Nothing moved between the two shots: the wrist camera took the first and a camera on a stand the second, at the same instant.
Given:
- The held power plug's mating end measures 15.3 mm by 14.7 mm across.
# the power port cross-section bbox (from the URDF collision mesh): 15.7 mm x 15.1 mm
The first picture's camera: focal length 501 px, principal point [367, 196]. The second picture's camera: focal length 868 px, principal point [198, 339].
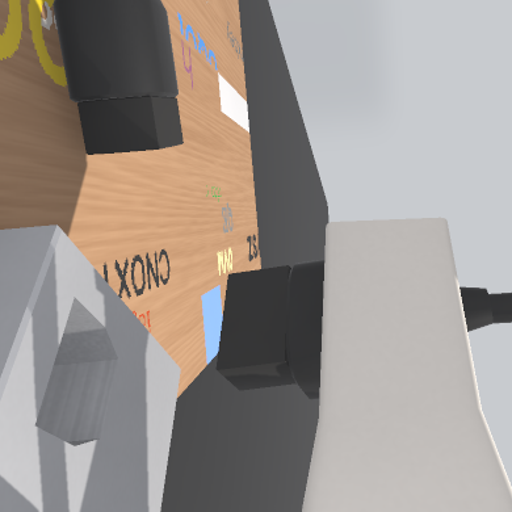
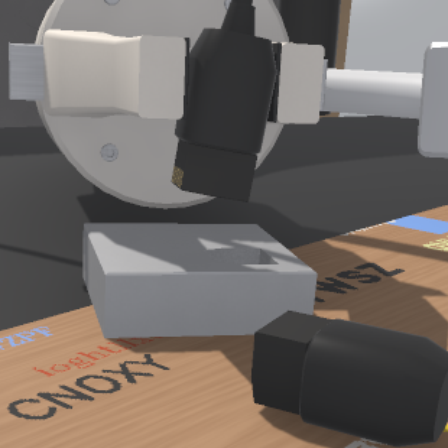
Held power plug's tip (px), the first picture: [239, 339]
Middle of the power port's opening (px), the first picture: [85, 378]
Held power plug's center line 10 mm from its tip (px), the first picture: [300, 330]
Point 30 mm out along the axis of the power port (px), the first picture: [315, 354]
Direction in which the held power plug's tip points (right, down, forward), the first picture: [-0.98, 0.15, 0.08]
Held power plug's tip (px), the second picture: [207, 191]
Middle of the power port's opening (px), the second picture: [239, 255]
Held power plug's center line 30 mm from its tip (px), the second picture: [234, 51]
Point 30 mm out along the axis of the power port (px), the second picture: [249, 128]
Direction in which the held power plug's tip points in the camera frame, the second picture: [-0.18, 0.94, 0.28]
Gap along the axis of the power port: 0.0169 m
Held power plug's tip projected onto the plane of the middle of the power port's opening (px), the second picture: [203, 265]
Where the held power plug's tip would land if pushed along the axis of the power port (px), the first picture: [131, 349]

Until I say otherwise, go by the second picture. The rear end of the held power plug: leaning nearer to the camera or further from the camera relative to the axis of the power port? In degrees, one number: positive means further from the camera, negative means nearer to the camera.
4

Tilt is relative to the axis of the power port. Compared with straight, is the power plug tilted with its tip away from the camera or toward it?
It's tilted with its tip toward the camera.

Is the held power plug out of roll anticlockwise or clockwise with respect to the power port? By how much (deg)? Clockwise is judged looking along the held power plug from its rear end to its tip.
0 degrees

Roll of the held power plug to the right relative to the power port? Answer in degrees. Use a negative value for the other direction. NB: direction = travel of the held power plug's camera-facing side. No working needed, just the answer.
0

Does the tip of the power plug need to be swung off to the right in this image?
Yes.

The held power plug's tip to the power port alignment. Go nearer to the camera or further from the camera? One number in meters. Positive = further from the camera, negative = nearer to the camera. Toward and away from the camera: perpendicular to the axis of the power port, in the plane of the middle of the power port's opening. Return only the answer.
0.0109

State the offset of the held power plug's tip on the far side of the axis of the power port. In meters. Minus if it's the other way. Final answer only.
-0.0109

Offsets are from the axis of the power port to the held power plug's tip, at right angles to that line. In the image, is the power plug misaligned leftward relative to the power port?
Yes
